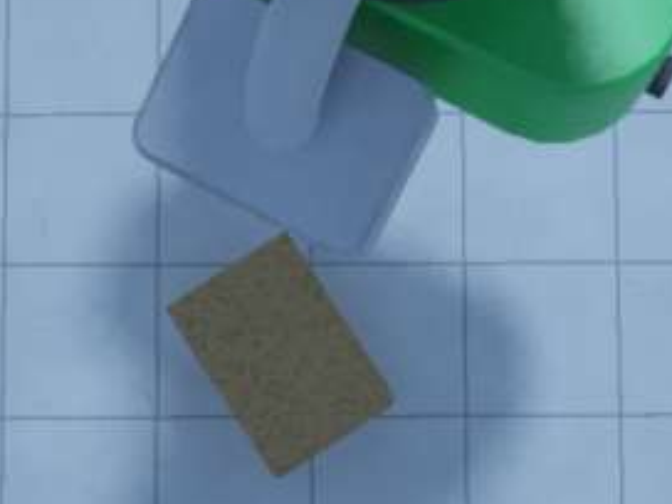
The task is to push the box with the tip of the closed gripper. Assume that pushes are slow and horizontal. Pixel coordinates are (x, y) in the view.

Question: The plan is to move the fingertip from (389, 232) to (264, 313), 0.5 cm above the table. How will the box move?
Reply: It slides, and turns counterclockwise by about 35° (seen from above).
